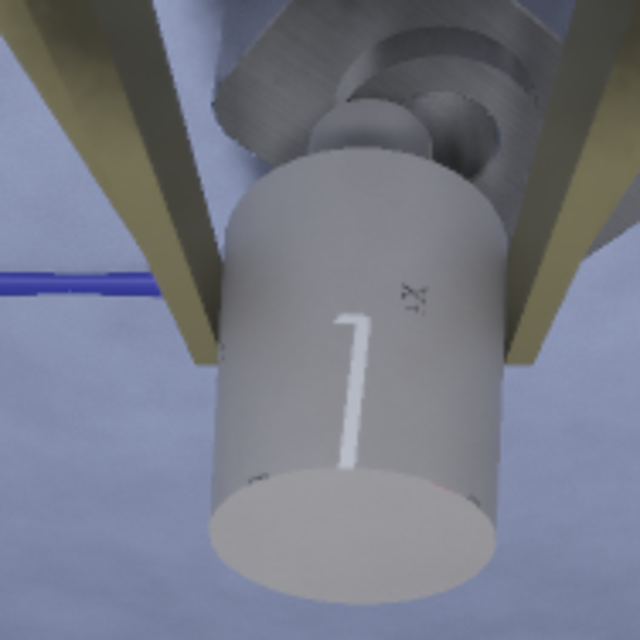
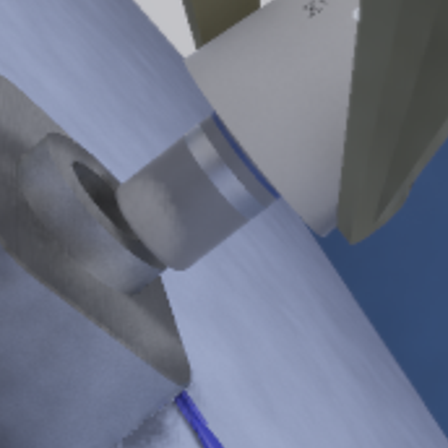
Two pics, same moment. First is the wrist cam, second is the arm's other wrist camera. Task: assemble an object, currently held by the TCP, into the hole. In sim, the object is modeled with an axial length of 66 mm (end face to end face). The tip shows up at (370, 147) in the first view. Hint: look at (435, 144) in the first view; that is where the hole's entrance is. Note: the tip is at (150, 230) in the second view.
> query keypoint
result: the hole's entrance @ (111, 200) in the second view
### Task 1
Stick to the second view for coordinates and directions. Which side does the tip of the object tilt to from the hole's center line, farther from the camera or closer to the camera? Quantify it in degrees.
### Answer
1.1 degrees farther

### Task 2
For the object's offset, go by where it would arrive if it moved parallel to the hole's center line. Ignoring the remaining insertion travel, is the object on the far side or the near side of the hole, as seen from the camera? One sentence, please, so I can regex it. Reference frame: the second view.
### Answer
It is on the near side.

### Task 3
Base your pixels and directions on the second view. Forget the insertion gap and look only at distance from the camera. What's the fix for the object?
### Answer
Move it away from the camera.

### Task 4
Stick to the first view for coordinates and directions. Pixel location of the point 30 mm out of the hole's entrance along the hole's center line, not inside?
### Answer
(444, 292)

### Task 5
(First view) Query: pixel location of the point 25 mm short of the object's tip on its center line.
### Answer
(364, 270)

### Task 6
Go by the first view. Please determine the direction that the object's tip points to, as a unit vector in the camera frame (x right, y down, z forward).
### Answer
[0.03, -0.80, 0.59]

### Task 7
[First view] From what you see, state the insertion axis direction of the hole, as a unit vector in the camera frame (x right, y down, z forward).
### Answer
[0.00, -0.81, 0.59]

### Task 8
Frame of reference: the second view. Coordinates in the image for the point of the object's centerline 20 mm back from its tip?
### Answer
(241, 159)

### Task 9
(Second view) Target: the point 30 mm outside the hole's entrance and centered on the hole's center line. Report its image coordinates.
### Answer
(240, 92)

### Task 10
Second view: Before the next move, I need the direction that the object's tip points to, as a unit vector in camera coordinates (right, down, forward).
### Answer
[-0.79, 0.61, 0.05]

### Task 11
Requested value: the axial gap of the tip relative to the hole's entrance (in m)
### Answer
0.003

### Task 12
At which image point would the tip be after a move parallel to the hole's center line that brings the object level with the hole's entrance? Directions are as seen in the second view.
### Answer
(136, 241)

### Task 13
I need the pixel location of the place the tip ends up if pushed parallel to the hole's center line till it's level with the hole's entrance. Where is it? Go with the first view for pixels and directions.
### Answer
(370, 133)

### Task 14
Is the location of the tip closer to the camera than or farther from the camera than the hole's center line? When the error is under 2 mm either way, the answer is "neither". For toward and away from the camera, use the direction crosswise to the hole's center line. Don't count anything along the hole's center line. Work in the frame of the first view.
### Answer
Closer

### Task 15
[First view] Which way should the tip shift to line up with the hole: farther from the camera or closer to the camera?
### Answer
Farther
